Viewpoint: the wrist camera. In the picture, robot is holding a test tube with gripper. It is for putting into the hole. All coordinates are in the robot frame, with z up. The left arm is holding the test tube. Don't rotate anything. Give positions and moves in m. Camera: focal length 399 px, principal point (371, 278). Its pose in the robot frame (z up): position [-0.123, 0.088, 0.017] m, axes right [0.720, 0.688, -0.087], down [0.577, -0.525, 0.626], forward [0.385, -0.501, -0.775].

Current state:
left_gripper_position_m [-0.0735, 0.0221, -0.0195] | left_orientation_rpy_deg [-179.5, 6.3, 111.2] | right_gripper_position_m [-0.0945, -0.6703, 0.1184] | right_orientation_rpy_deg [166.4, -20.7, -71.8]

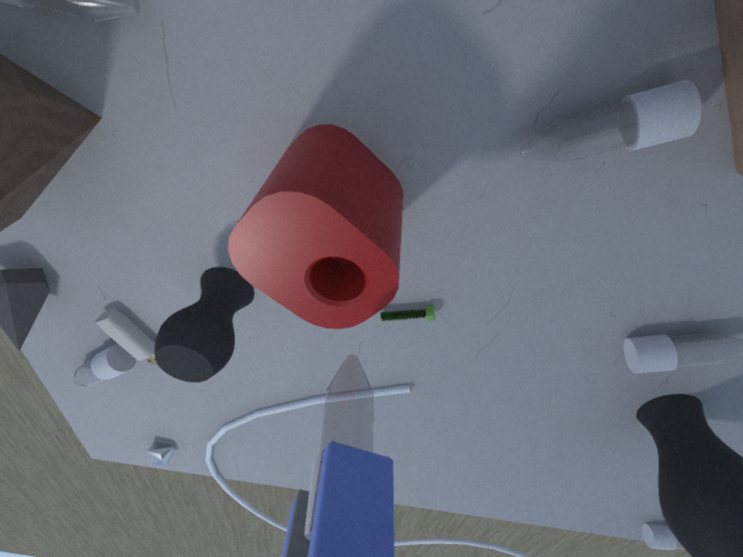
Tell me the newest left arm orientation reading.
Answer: [-179.5, 6.3, 111.2]

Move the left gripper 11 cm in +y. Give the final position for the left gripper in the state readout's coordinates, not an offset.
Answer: [-0.0735, 0.1321, -0.0195]
